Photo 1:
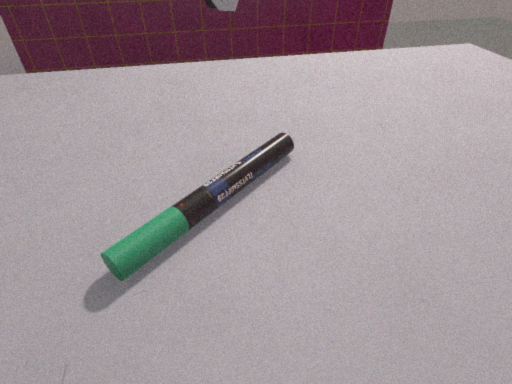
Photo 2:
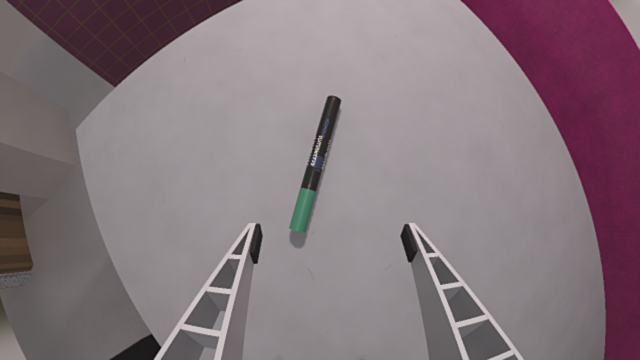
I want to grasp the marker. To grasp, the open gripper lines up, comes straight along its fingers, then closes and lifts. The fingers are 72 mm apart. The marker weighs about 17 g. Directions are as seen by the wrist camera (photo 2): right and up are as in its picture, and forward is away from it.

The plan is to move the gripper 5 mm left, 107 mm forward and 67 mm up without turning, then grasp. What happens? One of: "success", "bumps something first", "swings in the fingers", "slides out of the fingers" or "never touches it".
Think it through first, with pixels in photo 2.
Open fingertips: [283, 135] and [359, 136]
Their height above the table: 24 mm
Way in: clear.
Between the pads: nothing. They close 6 mm to the side of it.
Answer: never touches it
